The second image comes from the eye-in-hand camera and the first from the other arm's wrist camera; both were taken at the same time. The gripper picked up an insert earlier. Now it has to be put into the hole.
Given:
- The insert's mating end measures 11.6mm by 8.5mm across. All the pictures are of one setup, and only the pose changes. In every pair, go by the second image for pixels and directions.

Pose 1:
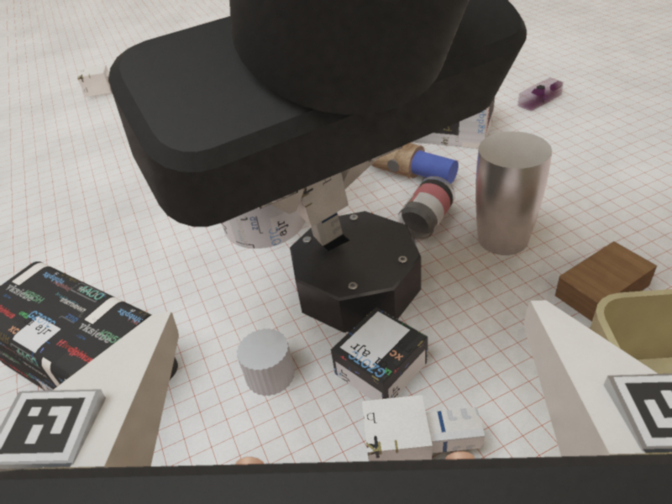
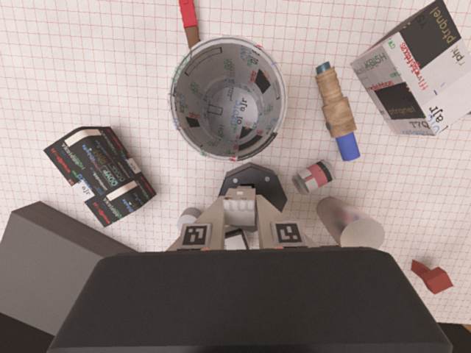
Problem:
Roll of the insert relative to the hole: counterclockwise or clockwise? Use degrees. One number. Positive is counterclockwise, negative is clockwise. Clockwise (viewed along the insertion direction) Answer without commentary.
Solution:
-1

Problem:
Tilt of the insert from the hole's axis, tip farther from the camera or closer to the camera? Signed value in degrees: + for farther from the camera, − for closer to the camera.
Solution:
-1

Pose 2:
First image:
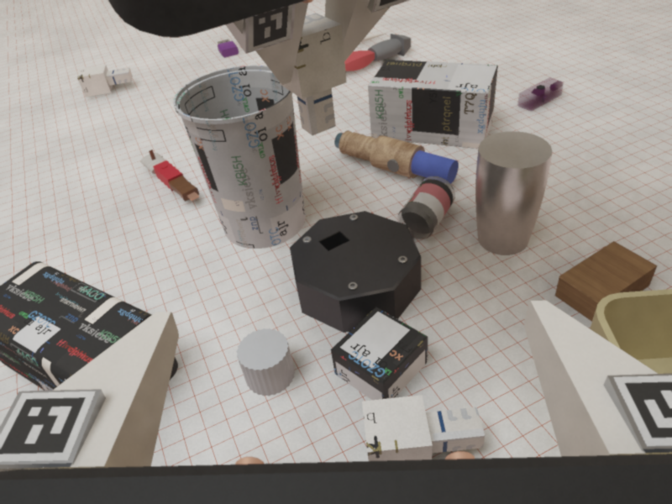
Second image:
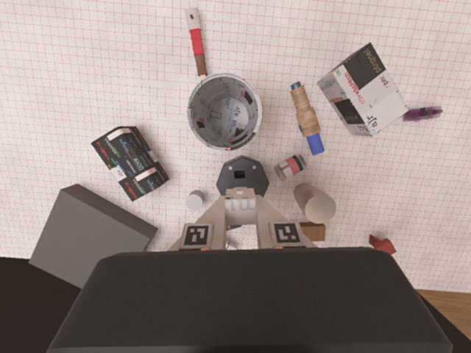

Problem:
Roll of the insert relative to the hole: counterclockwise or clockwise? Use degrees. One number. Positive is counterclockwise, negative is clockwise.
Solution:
0

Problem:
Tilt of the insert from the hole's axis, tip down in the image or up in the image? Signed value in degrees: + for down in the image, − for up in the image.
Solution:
0

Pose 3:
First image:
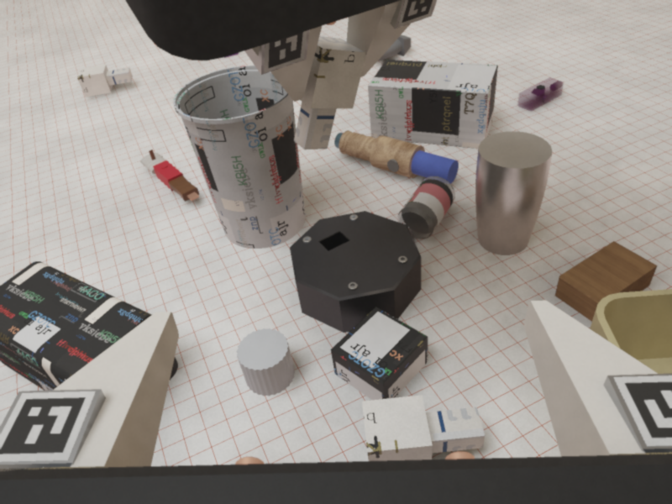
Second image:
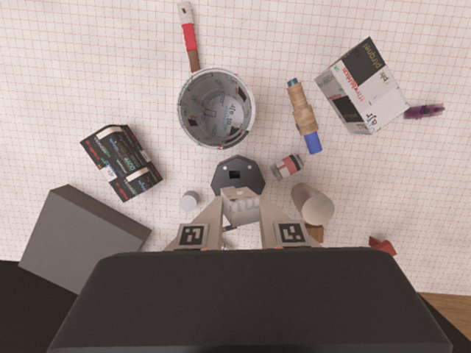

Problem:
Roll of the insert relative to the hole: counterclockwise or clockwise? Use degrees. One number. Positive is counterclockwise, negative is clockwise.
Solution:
+1

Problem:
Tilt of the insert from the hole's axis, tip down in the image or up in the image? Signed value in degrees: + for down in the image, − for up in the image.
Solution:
-1

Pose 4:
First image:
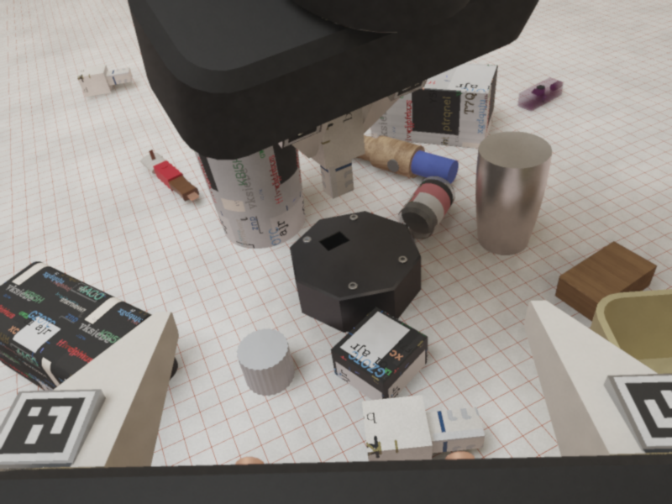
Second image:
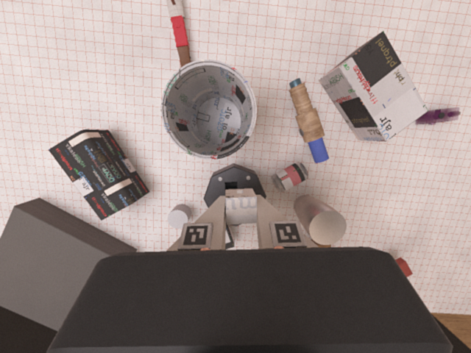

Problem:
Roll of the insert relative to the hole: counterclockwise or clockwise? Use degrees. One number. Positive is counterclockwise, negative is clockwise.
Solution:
0

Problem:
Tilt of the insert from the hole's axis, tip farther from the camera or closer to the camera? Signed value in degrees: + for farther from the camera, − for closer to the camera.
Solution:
+2
